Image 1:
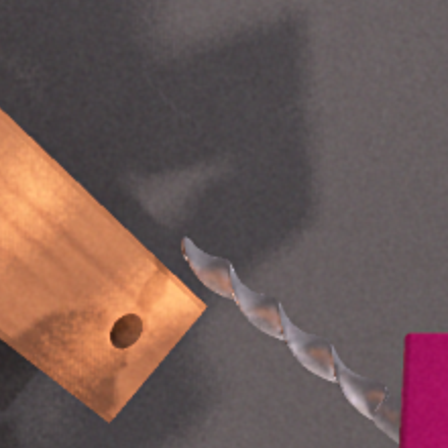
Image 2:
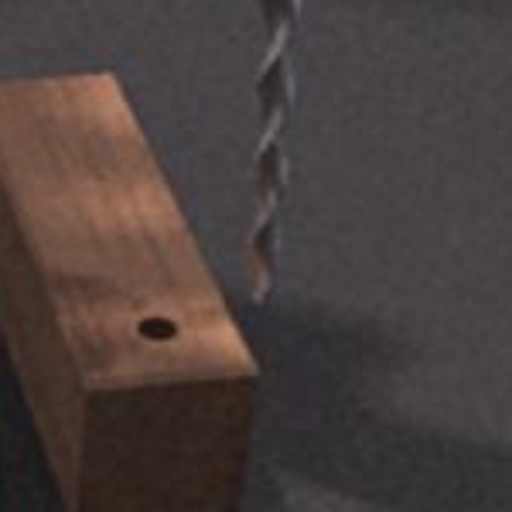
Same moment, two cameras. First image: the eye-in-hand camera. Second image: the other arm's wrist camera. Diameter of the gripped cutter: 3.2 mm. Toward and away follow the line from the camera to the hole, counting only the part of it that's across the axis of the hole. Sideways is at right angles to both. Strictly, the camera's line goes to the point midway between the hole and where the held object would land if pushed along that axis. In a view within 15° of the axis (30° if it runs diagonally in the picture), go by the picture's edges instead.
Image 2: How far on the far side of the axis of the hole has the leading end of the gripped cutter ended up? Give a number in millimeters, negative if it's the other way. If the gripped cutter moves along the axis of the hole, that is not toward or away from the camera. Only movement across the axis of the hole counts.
5.1
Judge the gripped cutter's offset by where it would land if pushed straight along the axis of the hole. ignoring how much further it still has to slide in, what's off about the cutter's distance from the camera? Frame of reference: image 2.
it's too far
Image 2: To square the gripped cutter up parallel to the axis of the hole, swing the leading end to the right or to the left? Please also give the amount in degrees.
left, 3°
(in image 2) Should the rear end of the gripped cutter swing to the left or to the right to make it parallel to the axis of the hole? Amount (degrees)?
right, 3°
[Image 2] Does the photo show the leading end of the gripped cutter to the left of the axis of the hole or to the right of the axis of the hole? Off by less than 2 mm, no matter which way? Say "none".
right
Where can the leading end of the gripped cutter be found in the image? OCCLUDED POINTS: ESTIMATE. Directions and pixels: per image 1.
(188, 250)
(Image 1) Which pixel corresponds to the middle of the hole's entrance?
(126, 331)
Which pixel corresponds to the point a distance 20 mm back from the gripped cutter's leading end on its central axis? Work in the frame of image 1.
(311, 348)
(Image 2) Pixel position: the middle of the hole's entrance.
(157, 328)
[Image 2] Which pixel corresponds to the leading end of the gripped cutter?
(259, 292)
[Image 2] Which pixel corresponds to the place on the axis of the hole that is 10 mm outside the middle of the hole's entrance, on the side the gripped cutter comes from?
(167, 231)
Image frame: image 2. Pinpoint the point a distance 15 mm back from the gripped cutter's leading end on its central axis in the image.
(270, 141)
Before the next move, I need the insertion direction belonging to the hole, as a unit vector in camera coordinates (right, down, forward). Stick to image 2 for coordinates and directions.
[-0.02, 0.76, 0.65]
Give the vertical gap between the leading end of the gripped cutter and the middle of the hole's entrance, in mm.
1.4 mm
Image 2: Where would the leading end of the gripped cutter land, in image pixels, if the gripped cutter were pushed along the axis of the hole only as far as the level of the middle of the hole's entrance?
(258, 306)
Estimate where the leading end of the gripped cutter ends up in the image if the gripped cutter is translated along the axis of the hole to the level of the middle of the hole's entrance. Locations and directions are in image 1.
(180, 244)
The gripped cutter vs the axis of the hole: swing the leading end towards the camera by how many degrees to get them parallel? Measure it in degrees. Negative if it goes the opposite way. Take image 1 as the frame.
2
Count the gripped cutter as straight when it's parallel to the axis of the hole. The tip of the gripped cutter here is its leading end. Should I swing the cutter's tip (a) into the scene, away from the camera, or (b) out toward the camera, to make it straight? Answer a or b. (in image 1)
b
